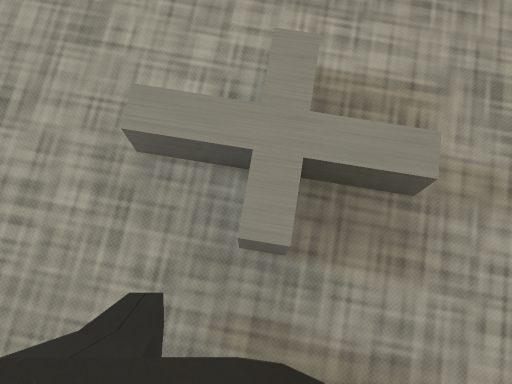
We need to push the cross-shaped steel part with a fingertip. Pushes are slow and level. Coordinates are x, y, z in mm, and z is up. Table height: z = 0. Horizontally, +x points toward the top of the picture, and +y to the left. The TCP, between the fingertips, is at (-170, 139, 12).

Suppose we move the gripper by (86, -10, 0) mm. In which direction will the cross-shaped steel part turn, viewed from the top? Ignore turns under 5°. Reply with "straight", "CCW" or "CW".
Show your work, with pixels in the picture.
The push goes from (147, 305) to (189, 66).
In the picture, it goes mostly up.
The center of mass is at (279, 142).
The push's line passes left of the center of mass.
Pushing up, left of the center of mass, turns it clockwise.
Answer: CW

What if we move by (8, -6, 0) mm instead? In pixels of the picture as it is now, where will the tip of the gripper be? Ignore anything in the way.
(167, 281)
